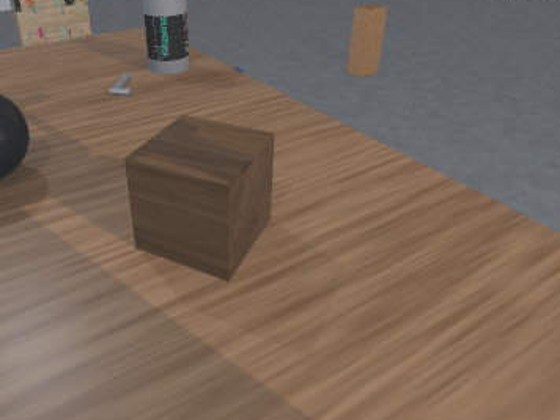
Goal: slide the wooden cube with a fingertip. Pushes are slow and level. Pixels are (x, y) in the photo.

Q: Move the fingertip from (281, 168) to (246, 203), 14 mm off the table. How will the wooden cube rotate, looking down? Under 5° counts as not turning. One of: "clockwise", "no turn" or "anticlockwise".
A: clockwise
